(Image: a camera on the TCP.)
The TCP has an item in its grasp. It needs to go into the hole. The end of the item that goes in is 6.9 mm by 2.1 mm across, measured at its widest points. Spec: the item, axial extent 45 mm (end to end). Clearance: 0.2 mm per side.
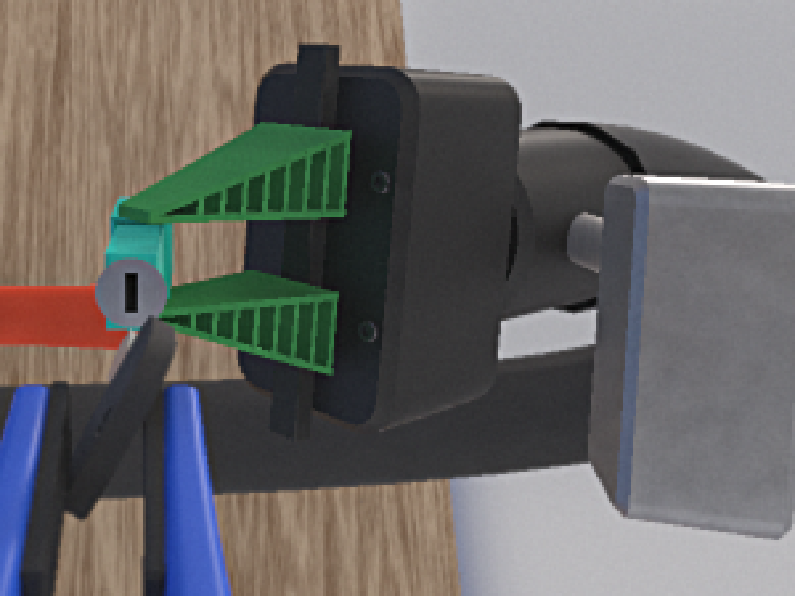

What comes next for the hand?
Tilt the item's rear end 9° away from the camera, pivoting on its leading end. Turn it 29° counterclockwise, as seen from its rear end. Shift the item 1.4 mm left and 0.8 mm toward the camera. Then push it straight in.

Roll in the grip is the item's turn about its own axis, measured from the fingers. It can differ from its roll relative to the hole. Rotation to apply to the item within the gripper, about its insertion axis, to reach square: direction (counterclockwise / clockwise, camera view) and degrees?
counterclockwise, 29°
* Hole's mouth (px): (131, 293)
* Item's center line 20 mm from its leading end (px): (122, 380)
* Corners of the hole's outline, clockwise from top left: (124, 273), (138, 273), (138, 312), (124, 312)
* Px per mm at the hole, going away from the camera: 5.4
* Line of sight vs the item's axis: 12°
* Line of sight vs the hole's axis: 17°
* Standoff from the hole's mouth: 26.3 mm
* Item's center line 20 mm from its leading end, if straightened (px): (113, 401)
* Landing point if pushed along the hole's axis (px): (137, 299)
